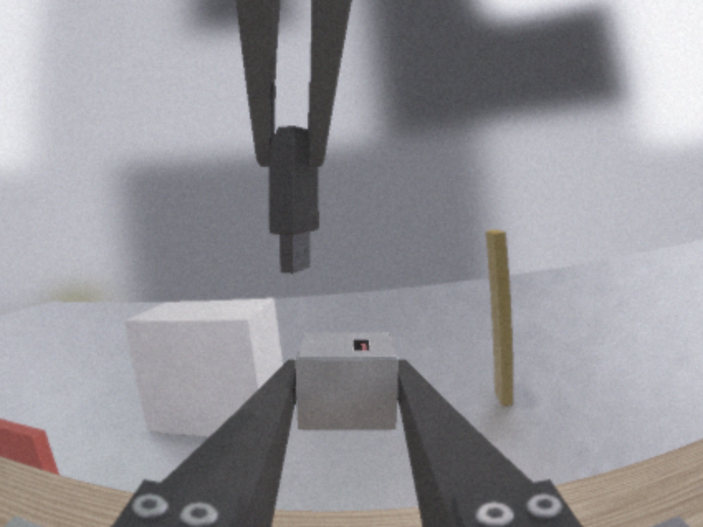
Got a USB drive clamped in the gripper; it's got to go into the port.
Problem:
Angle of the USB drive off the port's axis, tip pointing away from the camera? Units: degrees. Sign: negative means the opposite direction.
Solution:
+3

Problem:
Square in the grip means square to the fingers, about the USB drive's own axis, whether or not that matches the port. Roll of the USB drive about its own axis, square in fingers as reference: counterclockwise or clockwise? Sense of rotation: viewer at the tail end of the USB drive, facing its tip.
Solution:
clockwise

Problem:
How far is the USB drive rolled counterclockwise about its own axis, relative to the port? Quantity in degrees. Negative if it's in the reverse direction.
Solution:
-21

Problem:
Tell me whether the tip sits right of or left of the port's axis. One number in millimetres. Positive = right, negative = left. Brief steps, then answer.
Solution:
Tip at x=295, y=270, port at x=361, y=345
Gap along the axis ≈ 24.4 mm
Pushed straight in, it lands at x=296, y=345
Its miss has a component of 64.8 px left
Scale that way ≈ 3.16 px/mm
Offset = 64.8 / 3.16 = 20.5 mm
Answer: -20.5

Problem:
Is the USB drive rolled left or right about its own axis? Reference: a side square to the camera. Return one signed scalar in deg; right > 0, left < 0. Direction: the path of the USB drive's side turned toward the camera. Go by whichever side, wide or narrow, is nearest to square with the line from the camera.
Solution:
-28

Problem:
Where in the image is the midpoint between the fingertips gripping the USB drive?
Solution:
x=290, y=166

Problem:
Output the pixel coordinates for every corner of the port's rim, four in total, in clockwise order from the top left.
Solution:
x=353, y=339, x=368, y=339, x=370, y=351, x=353, y=351

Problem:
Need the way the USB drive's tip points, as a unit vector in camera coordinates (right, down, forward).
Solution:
[0.00, 1.00, -0.01]

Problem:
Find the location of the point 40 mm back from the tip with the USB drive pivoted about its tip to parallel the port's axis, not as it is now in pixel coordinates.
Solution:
x=295, y=141
